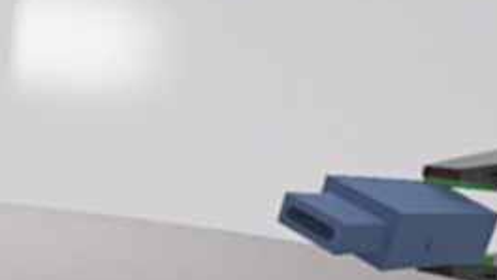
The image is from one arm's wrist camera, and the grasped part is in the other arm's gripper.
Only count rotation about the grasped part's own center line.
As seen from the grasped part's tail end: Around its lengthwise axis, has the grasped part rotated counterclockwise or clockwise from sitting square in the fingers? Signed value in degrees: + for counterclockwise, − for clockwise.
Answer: 18
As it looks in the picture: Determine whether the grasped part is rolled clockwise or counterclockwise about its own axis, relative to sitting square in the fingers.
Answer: clockwise
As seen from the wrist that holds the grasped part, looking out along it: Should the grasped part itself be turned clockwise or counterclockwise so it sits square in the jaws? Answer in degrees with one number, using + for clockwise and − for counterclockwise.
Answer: 18
